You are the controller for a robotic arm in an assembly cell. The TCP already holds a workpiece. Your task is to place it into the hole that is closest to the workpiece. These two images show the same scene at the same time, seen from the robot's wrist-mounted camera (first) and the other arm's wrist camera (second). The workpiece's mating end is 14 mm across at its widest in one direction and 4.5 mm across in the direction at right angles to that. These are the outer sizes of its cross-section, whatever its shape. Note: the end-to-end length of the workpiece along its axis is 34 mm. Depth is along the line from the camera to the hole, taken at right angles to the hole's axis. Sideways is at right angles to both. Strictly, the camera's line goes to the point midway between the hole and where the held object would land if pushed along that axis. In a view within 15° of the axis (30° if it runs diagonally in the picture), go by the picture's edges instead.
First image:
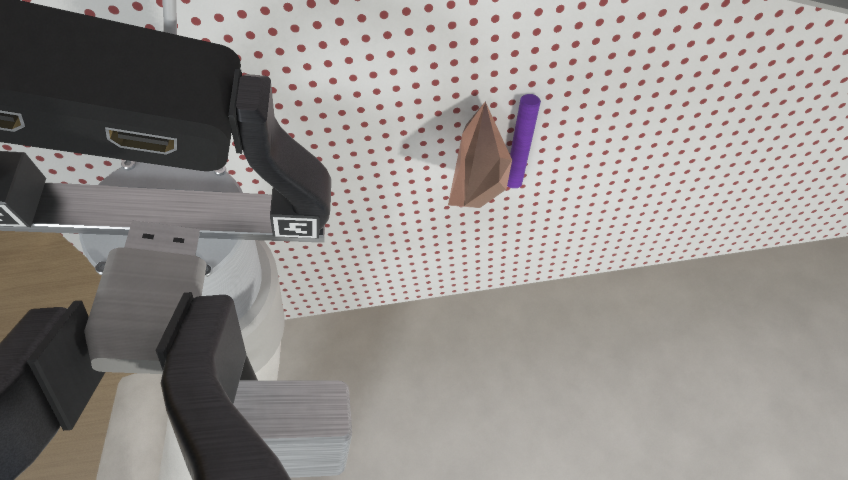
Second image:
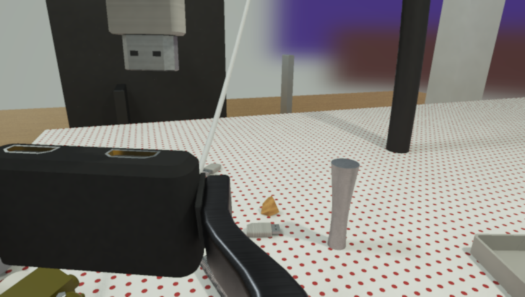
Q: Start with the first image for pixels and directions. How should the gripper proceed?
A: Tilt the workpiece's back end 4 deg farther from the camera, pivoting on its tip. Turn it 3 deg counterclockwise, as seen from its back end. Move the workpiece 9.6 mm left. Then push it straight in.
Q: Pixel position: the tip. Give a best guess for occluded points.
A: (166, 230)
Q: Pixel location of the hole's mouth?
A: (142, 142)
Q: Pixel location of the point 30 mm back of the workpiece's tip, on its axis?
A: (139, 346)
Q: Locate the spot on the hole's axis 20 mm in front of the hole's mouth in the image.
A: (124, 203)
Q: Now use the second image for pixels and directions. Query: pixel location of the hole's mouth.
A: (131, 154)
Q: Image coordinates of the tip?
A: (150, 70)
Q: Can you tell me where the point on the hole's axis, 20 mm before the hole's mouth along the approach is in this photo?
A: (122, 87)
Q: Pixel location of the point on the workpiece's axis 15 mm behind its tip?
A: (146, 9)
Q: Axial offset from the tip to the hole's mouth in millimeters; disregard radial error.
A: 25.1 mm
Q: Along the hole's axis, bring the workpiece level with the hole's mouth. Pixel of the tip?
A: (159, 157)
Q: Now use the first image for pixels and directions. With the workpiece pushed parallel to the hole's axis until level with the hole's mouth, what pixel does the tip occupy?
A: (183, 152)
